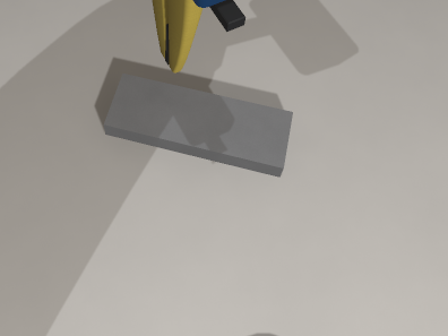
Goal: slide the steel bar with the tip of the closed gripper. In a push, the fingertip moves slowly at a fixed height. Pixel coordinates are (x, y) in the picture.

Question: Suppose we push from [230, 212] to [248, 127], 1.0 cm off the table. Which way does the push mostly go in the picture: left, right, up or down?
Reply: up

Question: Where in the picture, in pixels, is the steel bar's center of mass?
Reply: [198, 123]

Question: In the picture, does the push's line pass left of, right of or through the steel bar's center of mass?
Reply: Right of it

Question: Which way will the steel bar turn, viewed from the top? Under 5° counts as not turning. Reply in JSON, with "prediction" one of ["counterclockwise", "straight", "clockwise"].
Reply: {"prediction": "counterclockwise"}
